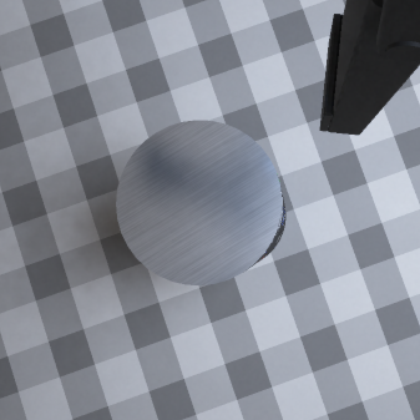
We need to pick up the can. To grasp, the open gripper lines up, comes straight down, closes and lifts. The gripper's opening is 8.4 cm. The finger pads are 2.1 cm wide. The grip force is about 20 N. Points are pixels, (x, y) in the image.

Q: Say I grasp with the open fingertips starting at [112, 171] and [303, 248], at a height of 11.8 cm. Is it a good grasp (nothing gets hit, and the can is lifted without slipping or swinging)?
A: Yes.
